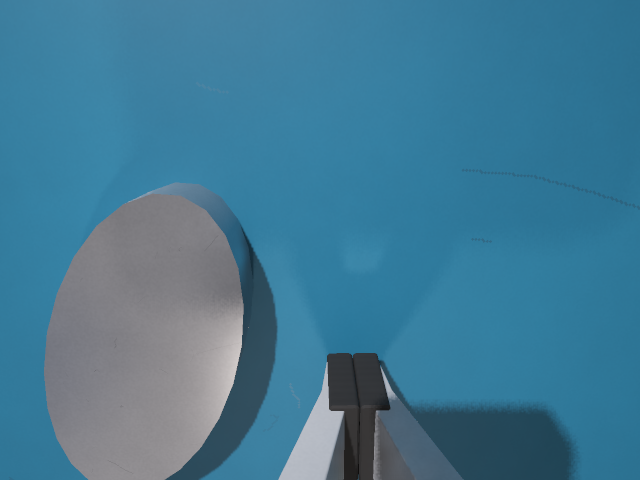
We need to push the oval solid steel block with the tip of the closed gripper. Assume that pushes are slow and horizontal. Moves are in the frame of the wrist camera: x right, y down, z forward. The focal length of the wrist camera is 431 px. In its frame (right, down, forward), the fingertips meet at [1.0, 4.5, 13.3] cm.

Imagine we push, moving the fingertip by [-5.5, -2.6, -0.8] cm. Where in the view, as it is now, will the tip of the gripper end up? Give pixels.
[163, 304]

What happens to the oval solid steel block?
It slides, and turns counterclockwise by about 30° (seen from above).
